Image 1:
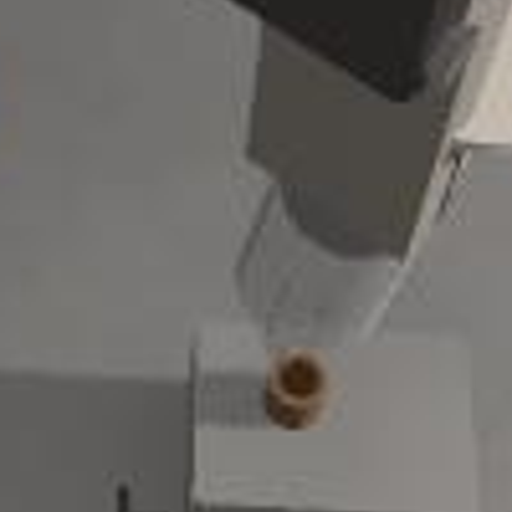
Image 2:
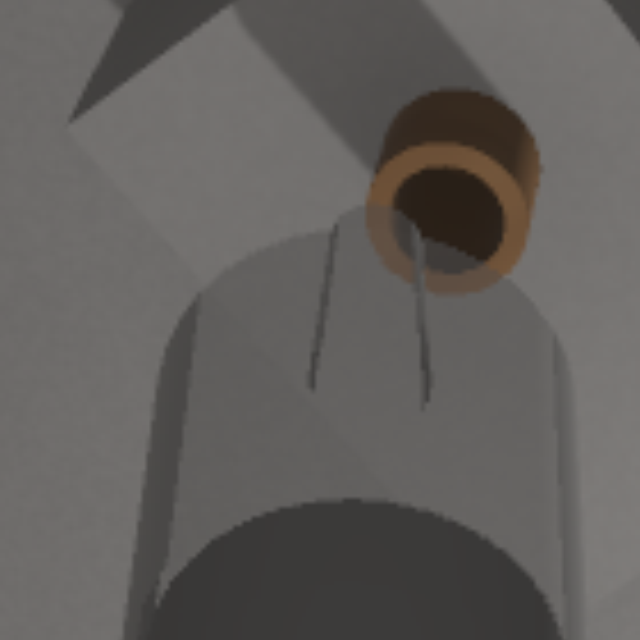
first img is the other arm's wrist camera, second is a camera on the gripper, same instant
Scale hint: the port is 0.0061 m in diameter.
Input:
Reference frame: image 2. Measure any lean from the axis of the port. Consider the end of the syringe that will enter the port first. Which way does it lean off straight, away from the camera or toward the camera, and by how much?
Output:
Toward the camera, 3°
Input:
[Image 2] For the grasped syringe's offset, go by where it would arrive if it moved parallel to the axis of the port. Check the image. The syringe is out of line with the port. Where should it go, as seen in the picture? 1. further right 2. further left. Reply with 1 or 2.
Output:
1
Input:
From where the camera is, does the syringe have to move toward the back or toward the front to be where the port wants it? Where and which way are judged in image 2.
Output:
back
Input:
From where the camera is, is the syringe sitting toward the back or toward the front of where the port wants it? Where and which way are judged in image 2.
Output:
front
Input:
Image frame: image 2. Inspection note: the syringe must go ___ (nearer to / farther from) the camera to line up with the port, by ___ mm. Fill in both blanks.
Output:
Farther from, 2.1 mm
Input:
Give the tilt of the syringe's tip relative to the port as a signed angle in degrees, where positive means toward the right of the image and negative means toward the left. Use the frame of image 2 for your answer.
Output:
-6°
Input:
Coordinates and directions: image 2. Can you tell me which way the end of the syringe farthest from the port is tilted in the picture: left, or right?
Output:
Right
